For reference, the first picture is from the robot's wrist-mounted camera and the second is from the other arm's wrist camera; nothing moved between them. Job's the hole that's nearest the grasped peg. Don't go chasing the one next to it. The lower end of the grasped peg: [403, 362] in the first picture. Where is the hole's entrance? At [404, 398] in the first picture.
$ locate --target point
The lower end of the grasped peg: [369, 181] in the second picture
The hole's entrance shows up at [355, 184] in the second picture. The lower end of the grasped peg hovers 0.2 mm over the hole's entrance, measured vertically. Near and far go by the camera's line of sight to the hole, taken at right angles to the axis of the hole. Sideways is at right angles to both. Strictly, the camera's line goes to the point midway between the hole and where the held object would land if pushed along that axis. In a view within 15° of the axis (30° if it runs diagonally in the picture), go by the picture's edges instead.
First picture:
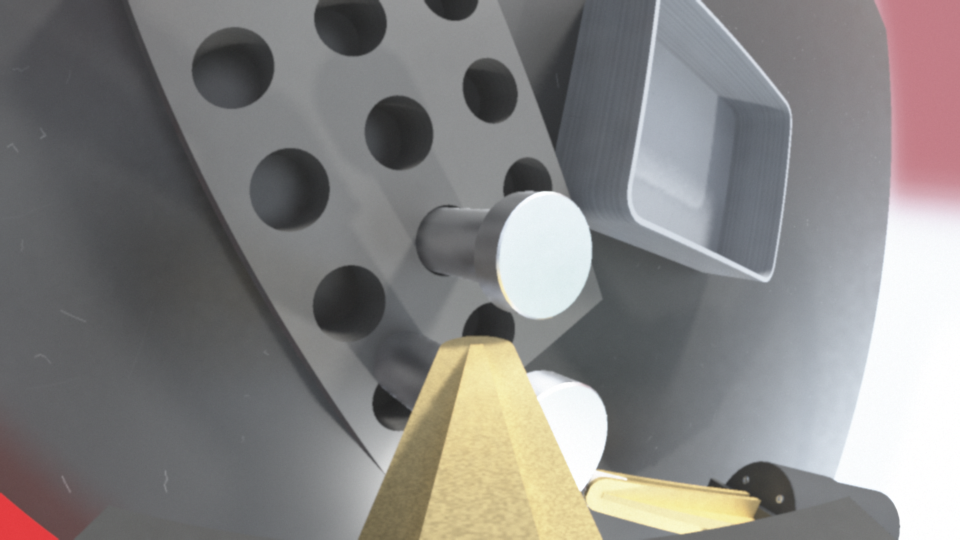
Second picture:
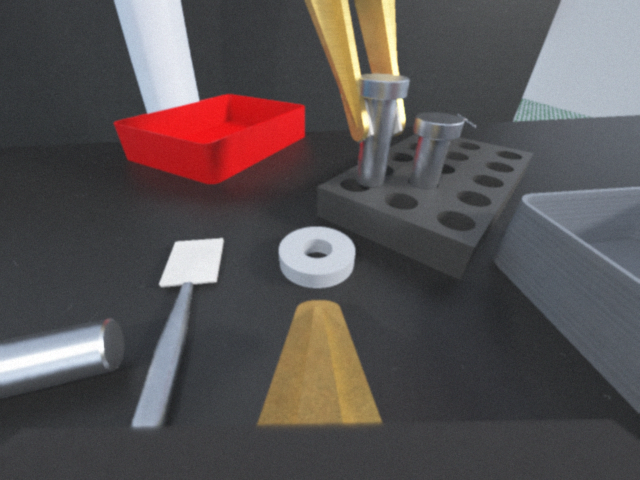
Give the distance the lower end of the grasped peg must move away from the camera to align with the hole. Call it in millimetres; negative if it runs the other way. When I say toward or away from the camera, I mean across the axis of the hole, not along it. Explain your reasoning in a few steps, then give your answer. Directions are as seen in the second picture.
The second picture: tip at [369, 181], hole at [355, 184]
The first picture: tip at [403, 362], hole at [404, 398]
Let g be the gap along the axis, d the offset away from the second picture's camera, and s the offset to the right in the second picture
s ≈ 10.5 mm
In the second picture it looks 3.2 mm out along the axis: 0.9 g + 0.44 d - 0.01 s = 3.2
In the first picture it looks -7.4 mm out along the axis: 0.56 g - 0.81 d - 0.15 s = -7.4
Solving: g = 0.1 mm, d = 7.3 mm
Answer: -7.3
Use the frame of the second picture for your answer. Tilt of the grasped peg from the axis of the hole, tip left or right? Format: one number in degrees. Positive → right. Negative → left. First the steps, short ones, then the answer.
Tip at [369, 181]
50 mm back along its center line: [379, 112]
If it were straight, that would be at [379, 112]
The difference has a component of 0.0 px left
At about 1.53 px/mm, that's 0.0 / 1.53 = 0.0 mm
Its tail end leans asin(0.0 / 50) = 0° that way
Answer: 0
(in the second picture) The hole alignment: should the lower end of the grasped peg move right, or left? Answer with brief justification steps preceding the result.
Tip at [369, 181], hole at [355, 184]
Gap along the axis ≈ 0.2 mm
Pushed straight in, it lands at [369, 182]
Its miss has a component of 14.0 px right
Scale that way ≈ 1.33 px/mm
Offset = 14.0 / 1.33 = 10.5 mm
Answer: Left
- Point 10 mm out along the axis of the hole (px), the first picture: [419, 409]
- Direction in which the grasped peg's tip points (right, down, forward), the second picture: [-0.02, 0.80, 0.60]
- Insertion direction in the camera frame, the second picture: [-0.02, 0.80, 0.60]
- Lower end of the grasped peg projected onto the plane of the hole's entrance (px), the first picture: [403, 362]
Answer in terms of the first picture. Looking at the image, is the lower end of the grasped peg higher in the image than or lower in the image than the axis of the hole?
Higher
